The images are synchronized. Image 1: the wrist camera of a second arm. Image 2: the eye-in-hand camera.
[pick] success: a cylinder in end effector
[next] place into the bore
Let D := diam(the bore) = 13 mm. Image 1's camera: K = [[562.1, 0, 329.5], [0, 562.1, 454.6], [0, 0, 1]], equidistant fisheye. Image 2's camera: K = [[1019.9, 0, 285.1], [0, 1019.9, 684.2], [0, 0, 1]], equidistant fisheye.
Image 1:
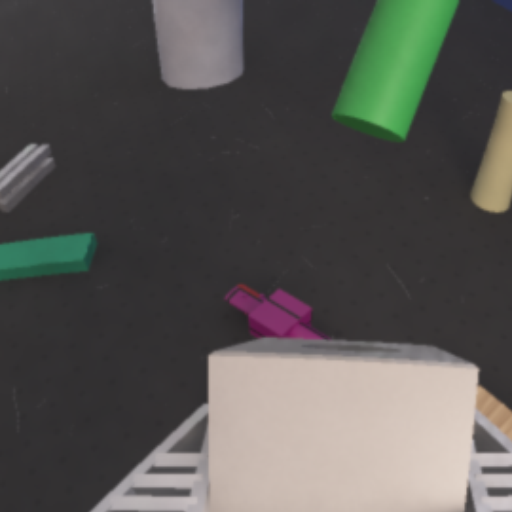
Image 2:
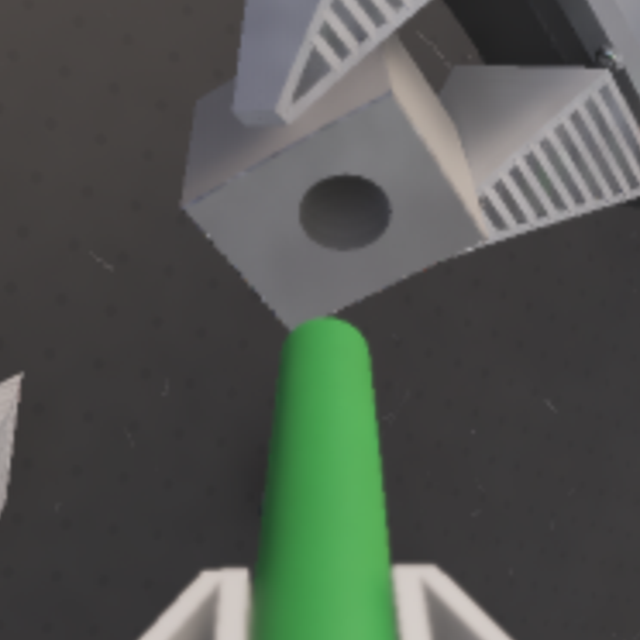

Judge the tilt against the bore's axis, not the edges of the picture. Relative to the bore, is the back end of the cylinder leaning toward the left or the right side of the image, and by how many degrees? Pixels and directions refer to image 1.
Toward the right side, 17 degrees
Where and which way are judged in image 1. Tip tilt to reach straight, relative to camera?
9° toward the camera.
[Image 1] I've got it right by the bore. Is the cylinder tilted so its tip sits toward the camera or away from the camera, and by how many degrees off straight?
Tip away from the camera, 9°
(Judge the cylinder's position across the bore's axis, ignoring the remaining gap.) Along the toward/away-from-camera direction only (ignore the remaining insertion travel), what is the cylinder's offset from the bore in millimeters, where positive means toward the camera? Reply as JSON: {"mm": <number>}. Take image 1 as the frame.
{"mm": -4}
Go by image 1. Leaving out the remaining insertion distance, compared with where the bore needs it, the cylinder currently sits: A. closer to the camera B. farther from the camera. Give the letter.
B
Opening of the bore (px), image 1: [351, 347]
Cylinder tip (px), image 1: [367, 128]
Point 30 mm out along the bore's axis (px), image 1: [361, 125]
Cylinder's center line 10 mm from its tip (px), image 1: [392, 66]
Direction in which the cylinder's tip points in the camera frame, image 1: [-0.33, 0.86, 0.39]
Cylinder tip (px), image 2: [324, 359]
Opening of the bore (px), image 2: [345, 213]
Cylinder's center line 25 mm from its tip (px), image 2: [324, 449]
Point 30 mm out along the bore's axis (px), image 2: [356, 345]
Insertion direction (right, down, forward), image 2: [0.00, -0.85, 0.53]
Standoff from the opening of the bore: 31 mm
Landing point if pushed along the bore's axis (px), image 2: [317, 221]
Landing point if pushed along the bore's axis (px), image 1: [358, 346]
